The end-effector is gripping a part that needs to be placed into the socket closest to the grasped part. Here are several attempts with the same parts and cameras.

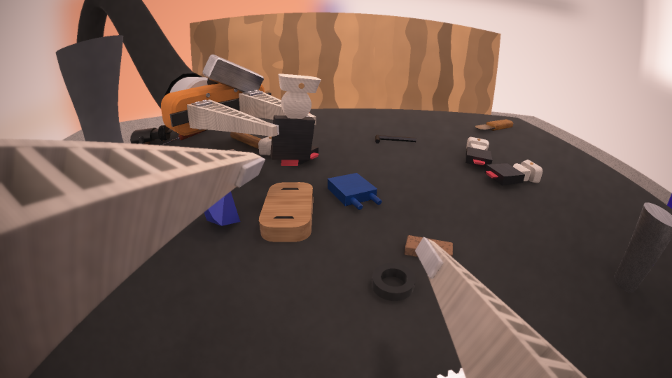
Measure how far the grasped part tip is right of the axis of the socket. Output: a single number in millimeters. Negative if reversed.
0.5

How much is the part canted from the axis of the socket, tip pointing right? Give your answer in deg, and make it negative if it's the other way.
-8
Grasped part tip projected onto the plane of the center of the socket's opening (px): (290, 185)
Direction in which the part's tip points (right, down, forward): [-0.16, 0.88, 0.45]

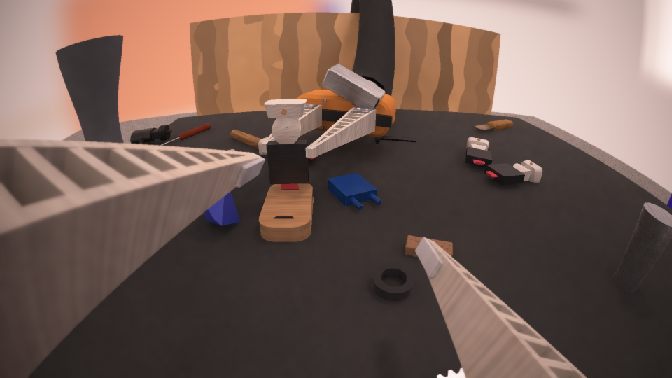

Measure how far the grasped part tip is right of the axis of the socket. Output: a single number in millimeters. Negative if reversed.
0.0

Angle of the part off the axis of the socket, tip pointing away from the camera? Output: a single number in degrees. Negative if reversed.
0

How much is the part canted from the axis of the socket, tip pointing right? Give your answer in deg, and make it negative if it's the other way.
0
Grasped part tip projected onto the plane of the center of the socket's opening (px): (290, 188)
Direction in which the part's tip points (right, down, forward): [-0.02, 0.88, 0.47]
